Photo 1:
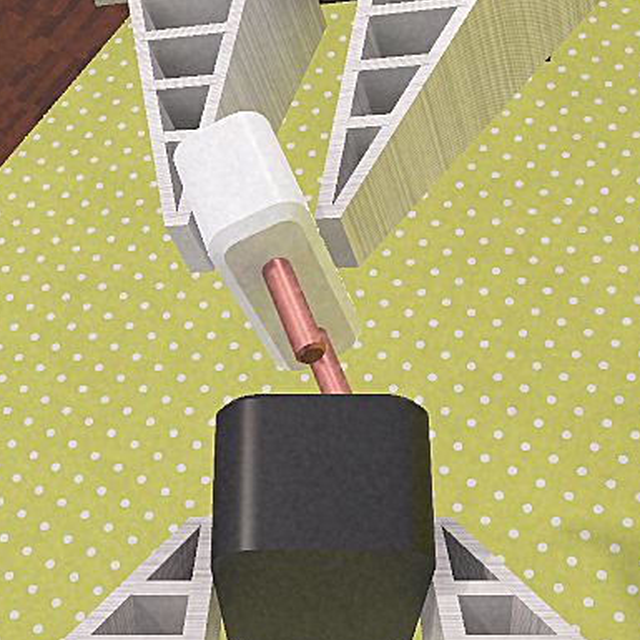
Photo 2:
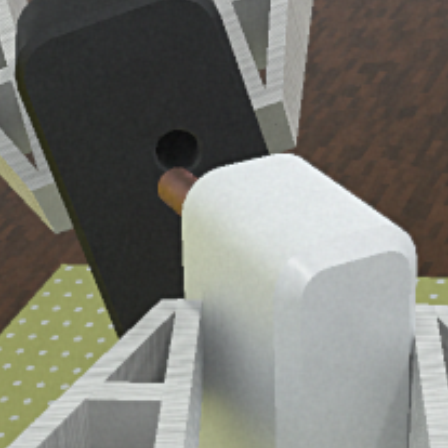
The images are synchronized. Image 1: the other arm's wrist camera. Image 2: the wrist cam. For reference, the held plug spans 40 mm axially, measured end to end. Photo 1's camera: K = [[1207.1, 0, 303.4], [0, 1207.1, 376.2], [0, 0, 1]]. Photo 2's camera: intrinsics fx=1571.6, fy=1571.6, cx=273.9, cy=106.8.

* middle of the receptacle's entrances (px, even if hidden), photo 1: [302, 481]
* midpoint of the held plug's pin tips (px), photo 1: [330, 389]
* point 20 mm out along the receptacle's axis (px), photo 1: [302, 352]
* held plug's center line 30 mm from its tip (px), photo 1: [268, 239]
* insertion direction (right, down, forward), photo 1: [0.00, 0.90, -0.44]
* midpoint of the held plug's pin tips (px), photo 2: [176, 258]
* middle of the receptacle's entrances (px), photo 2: [203, 219]
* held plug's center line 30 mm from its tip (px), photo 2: [305, 378]
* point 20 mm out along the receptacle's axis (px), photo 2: [222, 285]
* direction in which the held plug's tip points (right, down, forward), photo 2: [-0.48, -0.32, 0.82]
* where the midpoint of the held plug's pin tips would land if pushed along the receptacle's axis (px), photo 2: [167, 216]
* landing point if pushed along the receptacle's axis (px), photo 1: [331, 475]
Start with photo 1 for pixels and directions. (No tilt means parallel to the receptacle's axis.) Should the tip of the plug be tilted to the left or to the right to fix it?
The tip should be tilted to the left.
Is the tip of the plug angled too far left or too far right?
Too far right
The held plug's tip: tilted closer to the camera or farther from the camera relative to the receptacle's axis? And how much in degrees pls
closer, 9°
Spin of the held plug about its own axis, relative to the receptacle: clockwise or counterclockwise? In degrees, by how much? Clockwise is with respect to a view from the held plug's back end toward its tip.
clockwise, 16°
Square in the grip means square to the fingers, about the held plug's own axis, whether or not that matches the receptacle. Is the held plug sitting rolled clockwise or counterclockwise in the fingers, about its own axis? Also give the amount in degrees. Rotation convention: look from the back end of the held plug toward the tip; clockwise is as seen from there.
counterclockwise, 2°
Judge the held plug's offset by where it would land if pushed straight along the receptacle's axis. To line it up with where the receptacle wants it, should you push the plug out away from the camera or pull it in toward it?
Push out
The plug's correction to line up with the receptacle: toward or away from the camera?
Away
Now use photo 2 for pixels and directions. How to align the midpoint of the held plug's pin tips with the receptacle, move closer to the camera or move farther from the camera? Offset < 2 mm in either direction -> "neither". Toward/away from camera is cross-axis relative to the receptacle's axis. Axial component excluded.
neither
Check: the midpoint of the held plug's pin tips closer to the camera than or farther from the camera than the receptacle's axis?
closer
